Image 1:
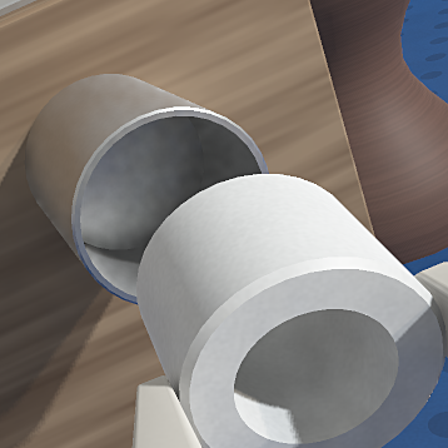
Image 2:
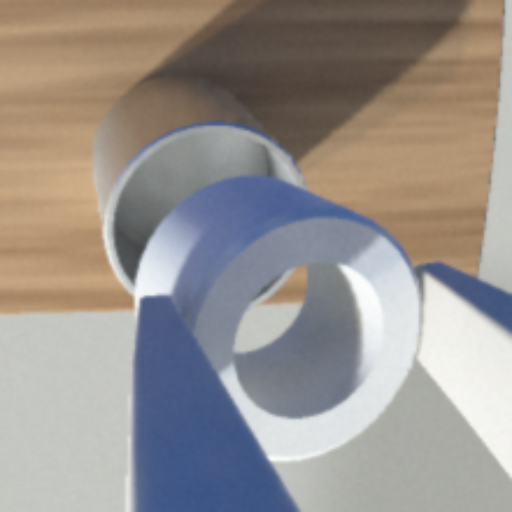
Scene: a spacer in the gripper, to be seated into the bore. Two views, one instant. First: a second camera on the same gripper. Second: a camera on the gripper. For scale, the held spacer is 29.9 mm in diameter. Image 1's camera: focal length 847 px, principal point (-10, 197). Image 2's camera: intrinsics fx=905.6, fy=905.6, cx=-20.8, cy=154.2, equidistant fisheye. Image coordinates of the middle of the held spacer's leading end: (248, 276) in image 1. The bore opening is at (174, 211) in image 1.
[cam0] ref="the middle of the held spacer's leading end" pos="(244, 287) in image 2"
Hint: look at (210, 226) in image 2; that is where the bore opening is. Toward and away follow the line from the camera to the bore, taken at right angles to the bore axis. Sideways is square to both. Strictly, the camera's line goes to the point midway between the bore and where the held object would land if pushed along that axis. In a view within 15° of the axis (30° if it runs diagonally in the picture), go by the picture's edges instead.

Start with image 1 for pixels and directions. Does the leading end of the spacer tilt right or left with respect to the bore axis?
right
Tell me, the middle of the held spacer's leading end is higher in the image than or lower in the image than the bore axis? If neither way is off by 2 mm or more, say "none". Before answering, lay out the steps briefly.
Leading end at (248, 276), bore at (174, 211)
Gap along the axis ≈ 26.2 mm
Pushed straight in, it lands at (175, 217)
Its miss has a component of 6.8 px down in the image
Scale that way ≈ 5.93 px/mm
Offset = 6.8 / 5.93 = 1.1 mm
Answer: none
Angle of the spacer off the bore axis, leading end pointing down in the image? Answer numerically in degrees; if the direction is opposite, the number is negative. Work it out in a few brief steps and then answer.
Leading end at (248, 276)
20 mm back along its center line: (310, 370)
If it were straight, that would be at (328, 342)
The difference has a component of 28.3 px down in the image
At about 8.28 px/mm, that's 28.3 / 8.28 = 3.4 mm
Its back end leans asin(3.4 / 20) = 10° that way, so its leading end points up in the image
Answer: -10
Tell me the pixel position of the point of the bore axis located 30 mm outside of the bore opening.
(259, 279)
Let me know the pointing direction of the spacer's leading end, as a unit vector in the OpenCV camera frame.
[-0.07, -0.44, 0.90]
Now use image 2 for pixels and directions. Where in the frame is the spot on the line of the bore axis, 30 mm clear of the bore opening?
(249, 308)
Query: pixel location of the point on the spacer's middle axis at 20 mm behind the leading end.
(305, 338)
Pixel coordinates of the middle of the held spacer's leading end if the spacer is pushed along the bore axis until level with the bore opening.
(210, 219)
